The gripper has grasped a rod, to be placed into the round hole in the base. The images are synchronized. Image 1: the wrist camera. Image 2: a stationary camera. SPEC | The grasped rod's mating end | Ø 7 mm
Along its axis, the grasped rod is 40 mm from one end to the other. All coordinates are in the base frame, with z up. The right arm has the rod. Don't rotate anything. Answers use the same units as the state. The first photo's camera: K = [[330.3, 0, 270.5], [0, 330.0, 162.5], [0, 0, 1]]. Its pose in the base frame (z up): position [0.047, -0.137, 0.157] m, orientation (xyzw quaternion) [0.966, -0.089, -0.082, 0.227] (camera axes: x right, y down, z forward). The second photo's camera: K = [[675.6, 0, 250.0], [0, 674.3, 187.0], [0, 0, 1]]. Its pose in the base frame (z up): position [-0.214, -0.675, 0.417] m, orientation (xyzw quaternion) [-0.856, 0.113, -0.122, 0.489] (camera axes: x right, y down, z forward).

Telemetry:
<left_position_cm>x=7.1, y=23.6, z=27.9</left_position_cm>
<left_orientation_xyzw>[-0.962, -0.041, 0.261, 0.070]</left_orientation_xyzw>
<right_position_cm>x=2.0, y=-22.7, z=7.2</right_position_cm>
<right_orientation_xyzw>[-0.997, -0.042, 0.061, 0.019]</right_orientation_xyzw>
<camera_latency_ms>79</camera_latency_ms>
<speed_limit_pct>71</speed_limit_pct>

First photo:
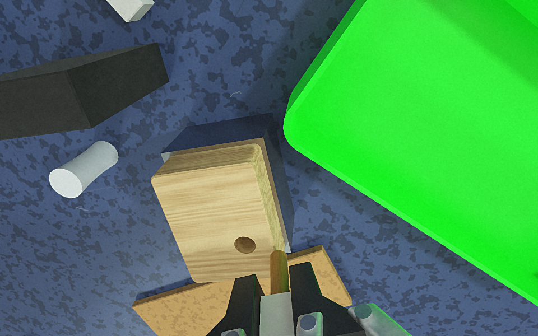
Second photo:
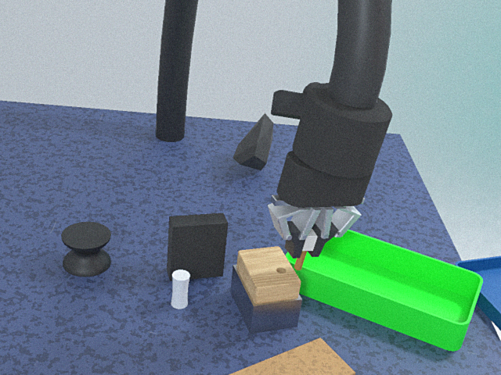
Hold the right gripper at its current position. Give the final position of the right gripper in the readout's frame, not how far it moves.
x=2.0, y=-22.7, z=7.2
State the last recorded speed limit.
71%
